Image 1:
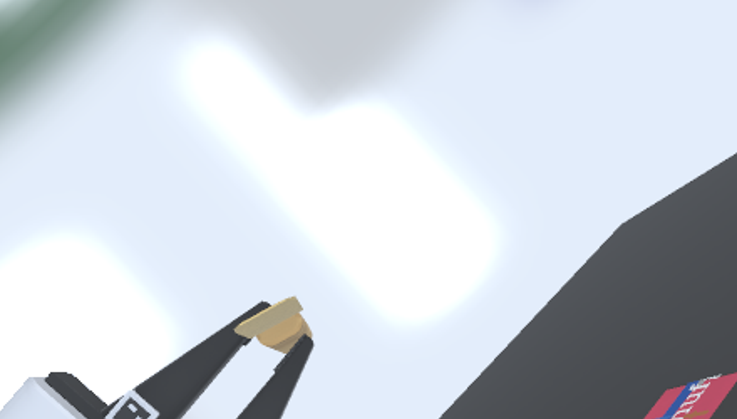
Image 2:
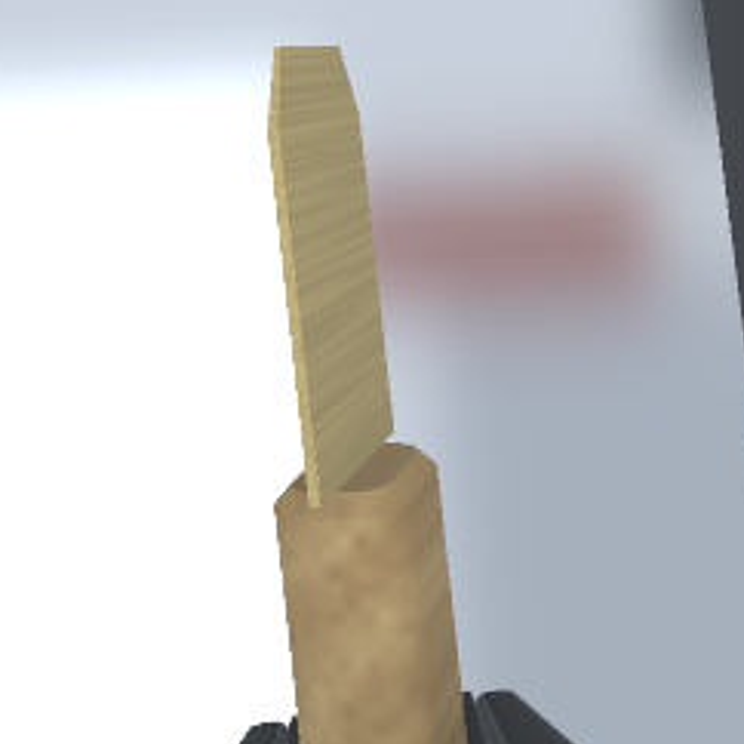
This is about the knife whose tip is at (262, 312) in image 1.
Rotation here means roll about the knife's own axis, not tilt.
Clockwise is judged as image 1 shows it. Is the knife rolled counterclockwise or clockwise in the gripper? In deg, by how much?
clockwise, 21°
